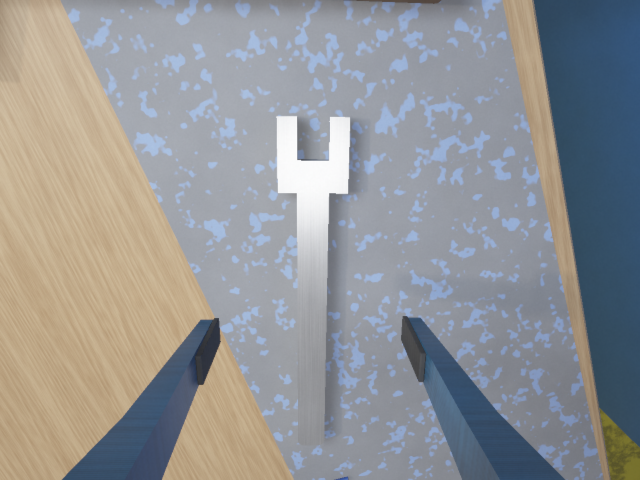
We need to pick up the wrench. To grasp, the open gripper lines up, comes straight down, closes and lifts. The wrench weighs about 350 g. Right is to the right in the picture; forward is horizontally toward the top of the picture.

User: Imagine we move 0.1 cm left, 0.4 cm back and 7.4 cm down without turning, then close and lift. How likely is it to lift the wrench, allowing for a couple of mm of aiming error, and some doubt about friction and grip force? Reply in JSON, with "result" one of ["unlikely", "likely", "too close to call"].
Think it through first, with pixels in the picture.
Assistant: Open fingertips: (244, 275) and (372, 274)
Their height above the table: 0.6 cm
Way in: clear.
The fingers overlap it by 0.5 cm from their tips.
Width at the pads: 1.7 cm
Once gripped, the pads press on it head-on.
Weight: about 350 g
Center of mass: (312, 282), 0.6 cm horizontally from the middle of where it's gripped
The pads can hold that.
Answer: {"result": "likely"}
